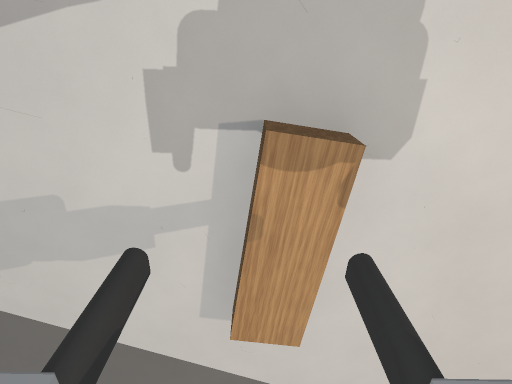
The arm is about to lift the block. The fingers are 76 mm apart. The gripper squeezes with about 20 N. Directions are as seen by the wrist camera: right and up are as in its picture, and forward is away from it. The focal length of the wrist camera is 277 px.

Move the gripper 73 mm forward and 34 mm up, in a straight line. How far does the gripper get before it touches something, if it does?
About 42 mm
